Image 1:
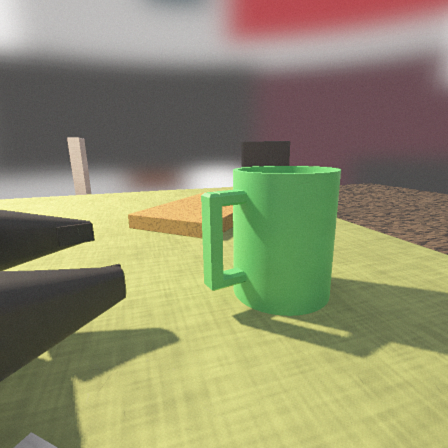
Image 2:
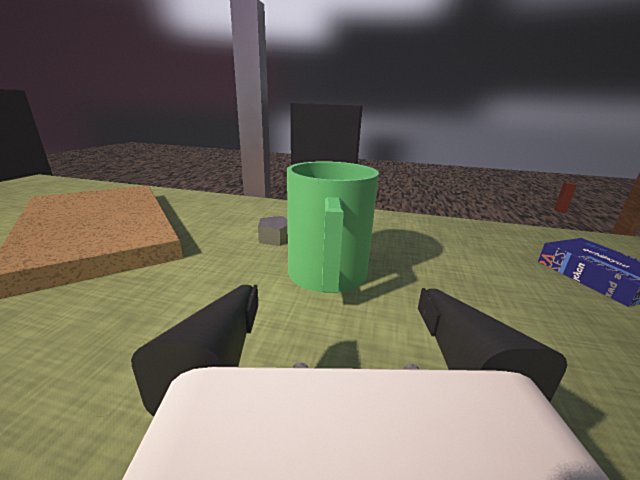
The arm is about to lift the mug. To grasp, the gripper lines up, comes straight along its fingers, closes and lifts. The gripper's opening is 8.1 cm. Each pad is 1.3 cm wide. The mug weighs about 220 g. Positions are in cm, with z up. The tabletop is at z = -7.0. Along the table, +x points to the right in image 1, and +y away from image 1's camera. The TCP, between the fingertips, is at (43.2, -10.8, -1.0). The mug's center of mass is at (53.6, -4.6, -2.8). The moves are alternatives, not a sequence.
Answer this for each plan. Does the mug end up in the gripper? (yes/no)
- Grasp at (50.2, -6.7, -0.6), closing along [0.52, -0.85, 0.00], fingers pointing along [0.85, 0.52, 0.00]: yes
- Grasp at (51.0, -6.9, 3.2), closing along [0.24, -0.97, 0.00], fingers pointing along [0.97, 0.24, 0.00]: no
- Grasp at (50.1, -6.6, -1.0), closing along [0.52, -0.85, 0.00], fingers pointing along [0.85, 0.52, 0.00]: yes
